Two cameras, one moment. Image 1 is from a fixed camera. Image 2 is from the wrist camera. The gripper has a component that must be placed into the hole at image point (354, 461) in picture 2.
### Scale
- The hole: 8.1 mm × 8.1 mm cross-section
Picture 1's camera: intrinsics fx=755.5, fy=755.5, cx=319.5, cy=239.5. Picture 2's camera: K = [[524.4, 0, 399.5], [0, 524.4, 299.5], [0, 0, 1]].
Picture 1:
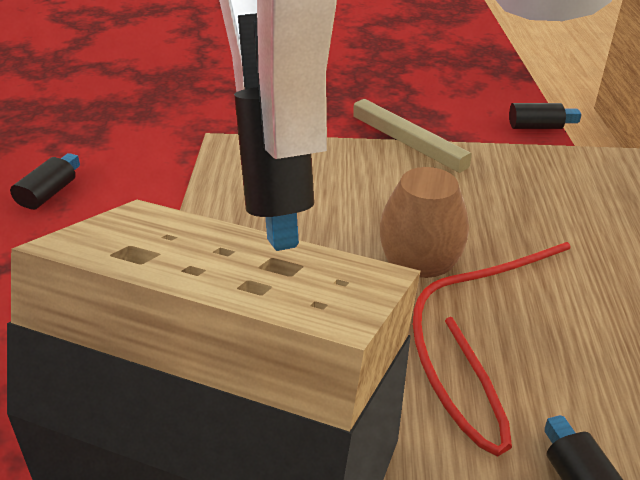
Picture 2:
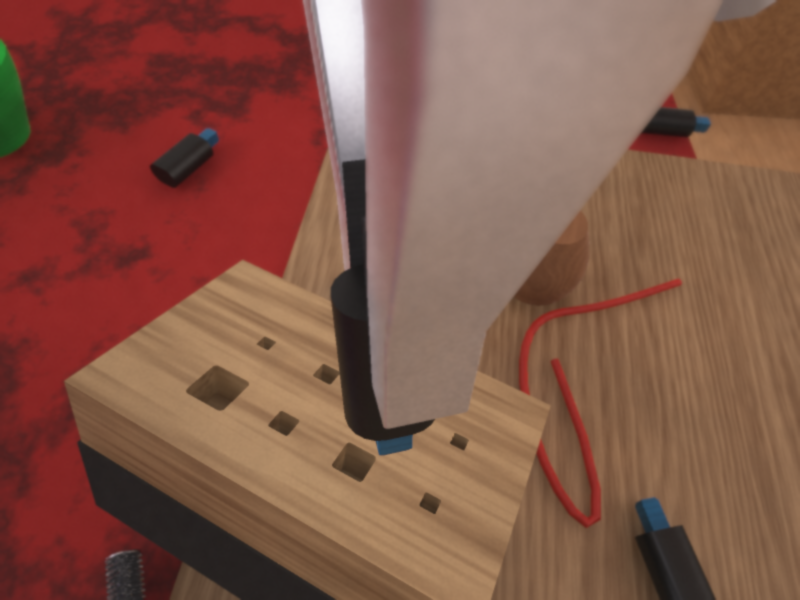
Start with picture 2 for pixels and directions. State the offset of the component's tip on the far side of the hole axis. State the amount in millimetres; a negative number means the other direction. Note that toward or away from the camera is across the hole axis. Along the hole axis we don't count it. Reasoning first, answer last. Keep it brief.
Picture 2: tip at (392, 441), hole at (354, 461)
Picture 1: tip at (283, 245), hole at (254, 287)
Let g be the gap along the axis, d the offset away from picture 2's camera, and s the offset to the right in picture 2
s ≈ 6.8 mm
In picture 2 it looks 5.7 mm out along the axis: 0.57 g + 0.82 d - 0.04 s = 5.7
In picture 1 it looks 12.3 mm out along the axis: 0.92 g + 0.39 d - 0.05 s = 12.3
Solving: g = 15.1 mm, d = -3.2 mm
Answer: -3.2
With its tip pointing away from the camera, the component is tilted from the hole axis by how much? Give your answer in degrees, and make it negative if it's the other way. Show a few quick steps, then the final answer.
Tip at (392, 441)
10 mm back along its center line: (391, 412)
If it were straight, that would be at (401, 410)
The difference has a component of 3.6 px toward the camera
At about 3.92 px/mm, that's 3.6 / 3.92 = 0.9 mm
Its tail end leans asin(0.9 / 10) = 5° that way, so its tip points away from the camera
Answer: 5
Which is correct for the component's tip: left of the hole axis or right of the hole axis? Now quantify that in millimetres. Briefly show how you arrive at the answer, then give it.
Tip at (392, 441), hole at (354, 461)
Gap along the axis ≈ 15.1 mm
Pushed straight in, it lands at (379, 481)
Its miss has a component of 29.6 px right
Scale that way ≈ 4.35 px/mm
Offset = 29.6 / 4.35 = 6.8 mm
Answer: right, 6.8 mm
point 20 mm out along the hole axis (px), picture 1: (262, 221)
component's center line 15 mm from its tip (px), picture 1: (279, 193)
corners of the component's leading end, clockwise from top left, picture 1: (270, 243), (290, 239), (296, 247), (276, 251)
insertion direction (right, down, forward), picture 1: [-0.14, 0.94, 0.33]
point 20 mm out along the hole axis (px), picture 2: (368, 406)
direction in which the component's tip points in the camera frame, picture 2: [0.00, 0.75, 0.66]
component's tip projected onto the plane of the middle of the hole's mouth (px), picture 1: (276, 295)
